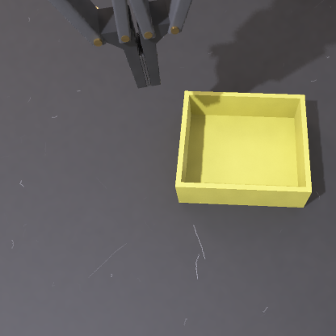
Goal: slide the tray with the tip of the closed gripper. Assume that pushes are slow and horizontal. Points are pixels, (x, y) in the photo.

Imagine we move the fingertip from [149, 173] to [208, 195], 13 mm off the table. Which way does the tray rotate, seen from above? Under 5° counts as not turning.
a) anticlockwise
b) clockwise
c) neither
a
